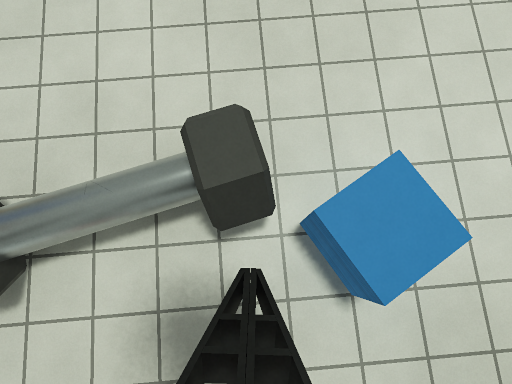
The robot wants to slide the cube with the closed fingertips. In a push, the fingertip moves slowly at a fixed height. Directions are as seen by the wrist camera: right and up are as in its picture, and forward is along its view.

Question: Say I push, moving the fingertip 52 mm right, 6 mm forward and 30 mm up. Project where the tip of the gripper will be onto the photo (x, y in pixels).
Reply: [371, 206]

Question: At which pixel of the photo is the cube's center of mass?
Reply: [373, 229]

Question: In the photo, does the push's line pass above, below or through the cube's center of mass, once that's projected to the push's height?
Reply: Above it

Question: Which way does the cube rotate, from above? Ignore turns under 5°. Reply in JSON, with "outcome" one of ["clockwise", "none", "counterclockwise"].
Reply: {"outcome": "clockwise"}
